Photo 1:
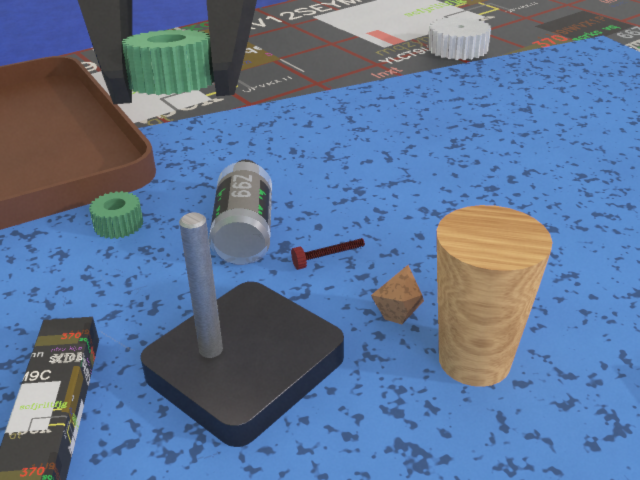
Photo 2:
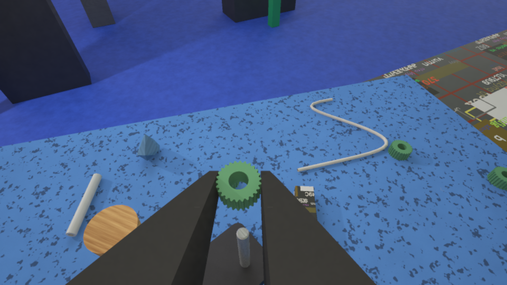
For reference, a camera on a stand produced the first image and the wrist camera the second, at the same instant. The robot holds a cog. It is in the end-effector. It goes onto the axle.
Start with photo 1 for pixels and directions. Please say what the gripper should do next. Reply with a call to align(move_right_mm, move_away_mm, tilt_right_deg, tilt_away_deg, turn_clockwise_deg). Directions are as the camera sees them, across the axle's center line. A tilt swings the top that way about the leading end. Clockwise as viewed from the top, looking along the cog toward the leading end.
align(0.3, 3.3, -1, -8, 0)
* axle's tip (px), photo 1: [192, 218]
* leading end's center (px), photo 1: [172, 83]
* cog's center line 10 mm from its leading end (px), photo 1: [167, 45]
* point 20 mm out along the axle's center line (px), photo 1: [184, 161]
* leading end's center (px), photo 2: [239, 190]
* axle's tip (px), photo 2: [242, 232]
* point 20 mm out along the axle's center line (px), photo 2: [241, 218]
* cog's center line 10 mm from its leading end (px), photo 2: [238, 181]
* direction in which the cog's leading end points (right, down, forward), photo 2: [0.01, 0.58, 0.81]
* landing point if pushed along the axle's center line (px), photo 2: [242, 228]
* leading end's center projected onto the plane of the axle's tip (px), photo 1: [192, 224]

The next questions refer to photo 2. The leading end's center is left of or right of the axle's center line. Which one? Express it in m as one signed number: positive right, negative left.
0.0004

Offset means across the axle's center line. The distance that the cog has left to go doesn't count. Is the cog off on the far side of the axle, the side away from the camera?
Yes
